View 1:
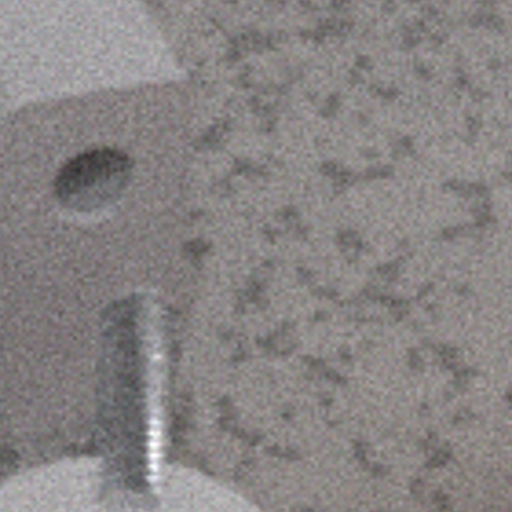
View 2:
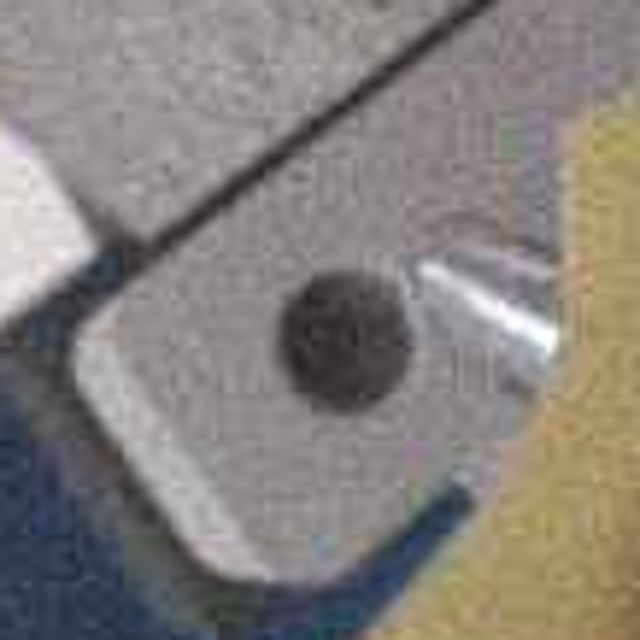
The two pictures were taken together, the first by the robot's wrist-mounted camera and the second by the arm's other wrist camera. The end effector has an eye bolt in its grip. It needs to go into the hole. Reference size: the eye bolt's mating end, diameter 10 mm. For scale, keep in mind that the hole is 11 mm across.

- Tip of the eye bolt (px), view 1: x=141, y=314
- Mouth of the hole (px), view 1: x=94, y=186
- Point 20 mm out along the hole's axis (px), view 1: x=151, y=292
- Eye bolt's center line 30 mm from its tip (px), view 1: x=127, y=500
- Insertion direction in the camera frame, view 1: [-0.40, -0.78, 0.47]
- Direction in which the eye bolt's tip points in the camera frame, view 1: [0.00, -0.81, 0.58]
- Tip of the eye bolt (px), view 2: x=463, y=279
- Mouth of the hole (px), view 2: x=351, y=336
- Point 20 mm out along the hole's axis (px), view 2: x=409, y=315
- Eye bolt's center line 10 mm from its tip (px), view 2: x=530, y=318
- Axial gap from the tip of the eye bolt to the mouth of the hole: 19 mm
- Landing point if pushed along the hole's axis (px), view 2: x=404, y=302
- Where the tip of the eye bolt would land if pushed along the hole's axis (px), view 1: x=89, y=215
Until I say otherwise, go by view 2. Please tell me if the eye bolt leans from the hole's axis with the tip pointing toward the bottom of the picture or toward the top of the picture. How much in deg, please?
Up, 20°
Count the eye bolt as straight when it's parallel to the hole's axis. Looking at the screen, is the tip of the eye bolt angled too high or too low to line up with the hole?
Too high
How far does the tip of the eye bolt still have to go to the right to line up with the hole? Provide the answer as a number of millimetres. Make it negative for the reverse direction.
-4
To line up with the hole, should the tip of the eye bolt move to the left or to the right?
Left
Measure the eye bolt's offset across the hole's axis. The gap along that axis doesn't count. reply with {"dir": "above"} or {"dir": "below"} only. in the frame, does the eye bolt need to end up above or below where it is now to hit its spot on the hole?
{"dir": "below"}
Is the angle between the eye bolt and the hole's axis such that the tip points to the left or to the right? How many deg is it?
Left, 14°
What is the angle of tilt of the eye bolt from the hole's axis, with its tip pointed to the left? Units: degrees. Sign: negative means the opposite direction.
14
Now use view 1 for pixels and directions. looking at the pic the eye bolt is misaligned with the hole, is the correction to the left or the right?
to the right
